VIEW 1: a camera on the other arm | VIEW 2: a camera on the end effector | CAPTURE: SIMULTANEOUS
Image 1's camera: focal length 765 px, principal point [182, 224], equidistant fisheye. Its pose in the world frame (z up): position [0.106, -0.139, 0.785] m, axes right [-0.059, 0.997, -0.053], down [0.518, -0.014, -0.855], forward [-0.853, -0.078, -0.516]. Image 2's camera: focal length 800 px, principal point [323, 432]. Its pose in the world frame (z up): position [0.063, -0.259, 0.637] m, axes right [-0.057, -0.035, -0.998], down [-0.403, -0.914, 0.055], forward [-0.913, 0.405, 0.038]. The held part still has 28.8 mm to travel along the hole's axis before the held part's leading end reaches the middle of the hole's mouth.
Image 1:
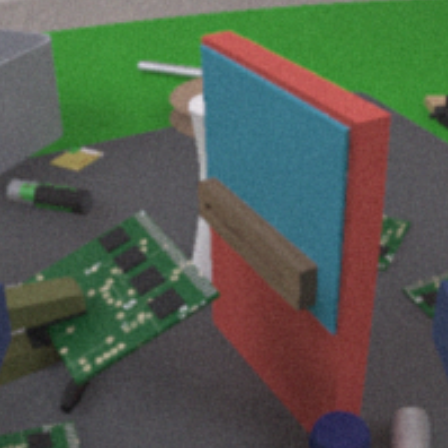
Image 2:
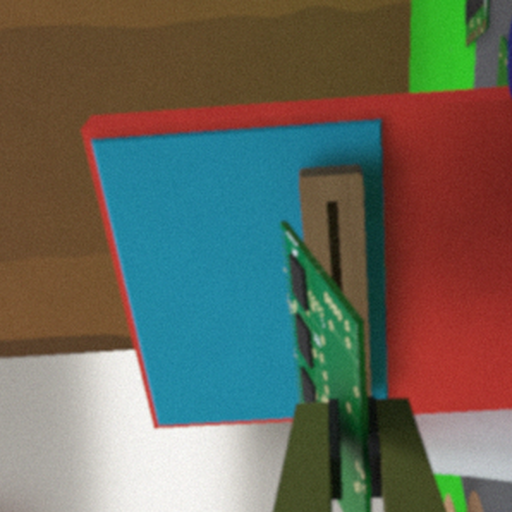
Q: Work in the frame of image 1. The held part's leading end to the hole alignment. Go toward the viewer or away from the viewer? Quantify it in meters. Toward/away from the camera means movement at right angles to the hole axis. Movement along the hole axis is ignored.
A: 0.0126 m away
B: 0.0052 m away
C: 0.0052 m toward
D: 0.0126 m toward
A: A

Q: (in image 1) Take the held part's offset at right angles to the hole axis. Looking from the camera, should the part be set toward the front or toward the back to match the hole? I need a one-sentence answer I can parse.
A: It should be set toward the back.

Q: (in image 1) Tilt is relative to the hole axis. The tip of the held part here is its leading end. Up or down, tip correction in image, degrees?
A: Down 14°

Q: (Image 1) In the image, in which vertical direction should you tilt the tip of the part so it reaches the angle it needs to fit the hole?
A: Down

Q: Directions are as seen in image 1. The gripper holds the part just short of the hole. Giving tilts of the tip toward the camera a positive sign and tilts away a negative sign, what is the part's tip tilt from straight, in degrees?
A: +10°

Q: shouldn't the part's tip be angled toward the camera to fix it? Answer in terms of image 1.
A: no
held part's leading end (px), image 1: [178, 249]
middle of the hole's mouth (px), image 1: [244, 241]
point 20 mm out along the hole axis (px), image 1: [193, 257]
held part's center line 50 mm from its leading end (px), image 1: [47, 330]
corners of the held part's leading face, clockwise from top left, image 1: [143, 210], [218, 291], [220, 294], [145, 214]
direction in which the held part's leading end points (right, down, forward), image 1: [0.84, -0.51, 0.18]
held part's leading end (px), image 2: [294, 334]
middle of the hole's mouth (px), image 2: [338, 304]
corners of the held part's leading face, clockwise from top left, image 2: [279, 225], [286, 223], [306, 427], [301, 428]
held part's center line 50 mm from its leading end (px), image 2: [366, 453]
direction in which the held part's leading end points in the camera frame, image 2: [-0.30, -0.55, 0.78]
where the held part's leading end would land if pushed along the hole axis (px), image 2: [297, 280]
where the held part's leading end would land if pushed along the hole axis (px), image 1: [255, 225]
